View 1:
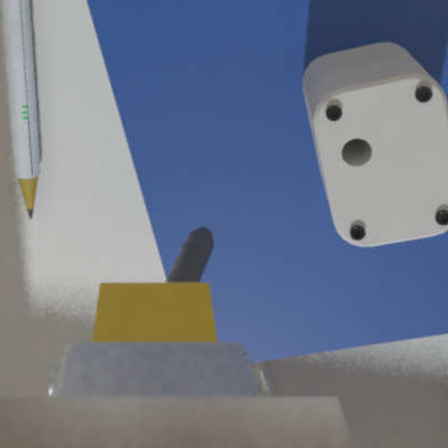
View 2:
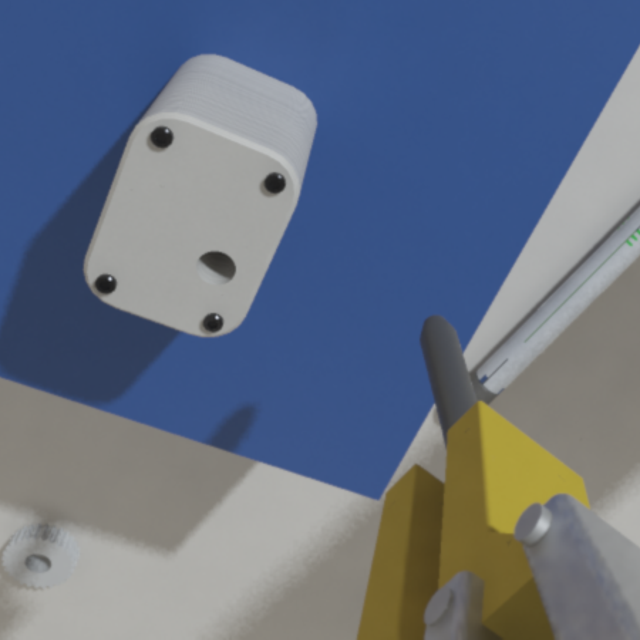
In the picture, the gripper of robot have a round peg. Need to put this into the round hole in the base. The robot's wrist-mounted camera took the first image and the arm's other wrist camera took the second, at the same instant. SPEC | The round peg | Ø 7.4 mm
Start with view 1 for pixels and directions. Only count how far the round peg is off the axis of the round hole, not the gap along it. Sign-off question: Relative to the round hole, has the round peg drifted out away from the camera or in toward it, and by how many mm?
Out away from the camera, 15 mm
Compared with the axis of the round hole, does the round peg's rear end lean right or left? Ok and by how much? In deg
Left, 9.2 degrees
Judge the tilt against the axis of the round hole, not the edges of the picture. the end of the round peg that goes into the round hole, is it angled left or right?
right
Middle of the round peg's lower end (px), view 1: [203, 234]
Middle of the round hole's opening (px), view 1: [356, 152]
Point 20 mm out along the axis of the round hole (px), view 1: [369, 183]
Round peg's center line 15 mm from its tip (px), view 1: [190, 263]
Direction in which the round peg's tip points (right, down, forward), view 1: [0.27, -0.33, 0.90]
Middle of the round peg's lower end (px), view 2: [434, 324]
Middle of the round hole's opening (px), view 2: [216, 268]
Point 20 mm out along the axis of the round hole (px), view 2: [195, 321]
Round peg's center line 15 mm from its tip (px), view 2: [447, 372]
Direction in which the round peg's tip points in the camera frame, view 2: [-0.21, -0.50, 0.84]
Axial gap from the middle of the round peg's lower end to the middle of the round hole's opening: 9 mm
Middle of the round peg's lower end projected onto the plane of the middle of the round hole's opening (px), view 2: [433, 301]
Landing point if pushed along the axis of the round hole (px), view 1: [205, 219]
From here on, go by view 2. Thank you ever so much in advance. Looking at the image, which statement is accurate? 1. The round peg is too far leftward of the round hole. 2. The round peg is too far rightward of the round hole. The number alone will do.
2
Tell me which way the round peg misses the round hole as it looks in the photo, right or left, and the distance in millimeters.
Right, 44 millimeters
